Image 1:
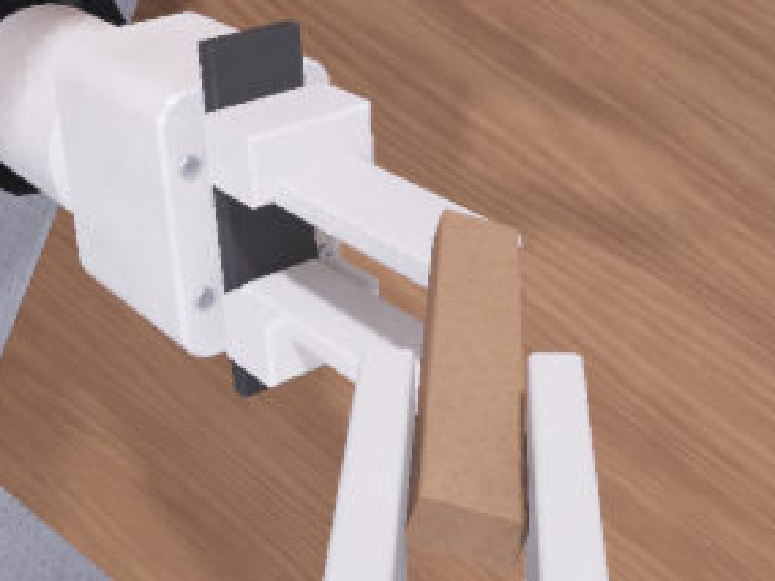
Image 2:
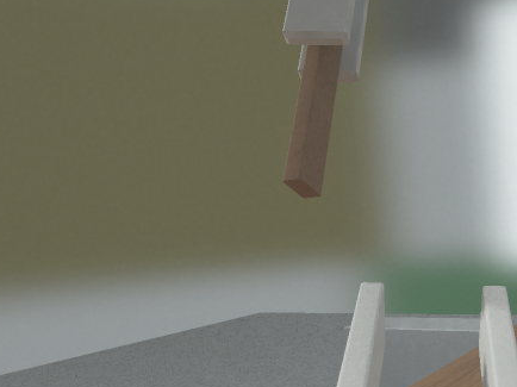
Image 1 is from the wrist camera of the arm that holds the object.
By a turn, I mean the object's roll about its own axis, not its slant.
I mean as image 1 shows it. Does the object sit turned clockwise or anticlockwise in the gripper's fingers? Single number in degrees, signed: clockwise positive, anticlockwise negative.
17
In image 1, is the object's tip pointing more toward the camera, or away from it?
Away
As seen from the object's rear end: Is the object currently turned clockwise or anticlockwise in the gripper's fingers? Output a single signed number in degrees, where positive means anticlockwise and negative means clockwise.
-17
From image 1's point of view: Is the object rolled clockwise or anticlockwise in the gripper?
Clockwise
